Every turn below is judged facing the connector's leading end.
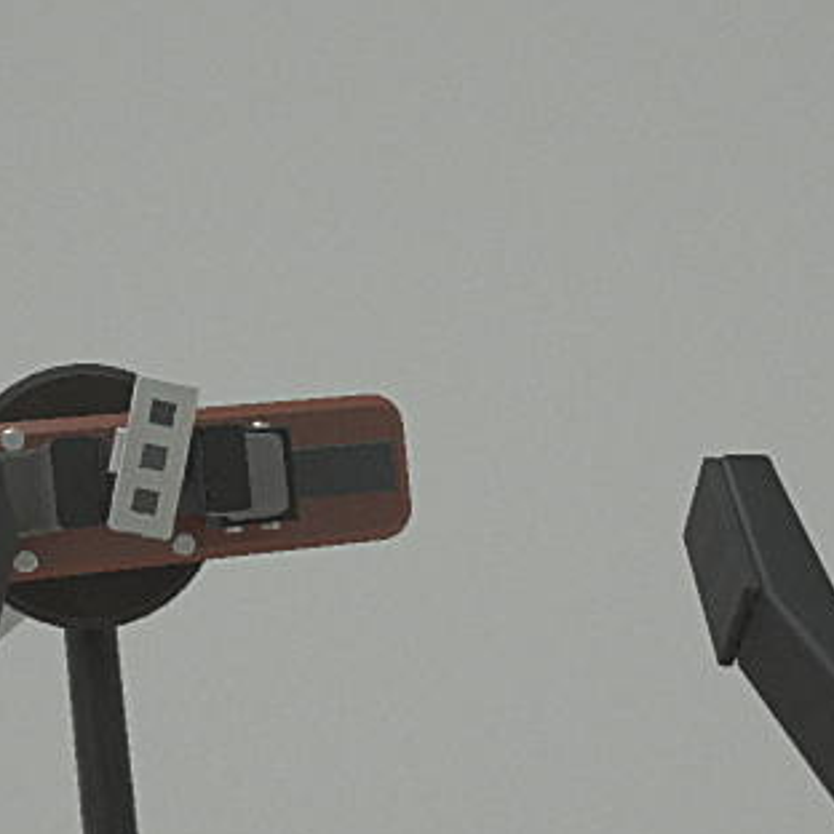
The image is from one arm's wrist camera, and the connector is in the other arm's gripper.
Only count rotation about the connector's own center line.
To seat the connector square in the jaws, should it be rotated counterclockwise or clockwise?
Counterclockwise
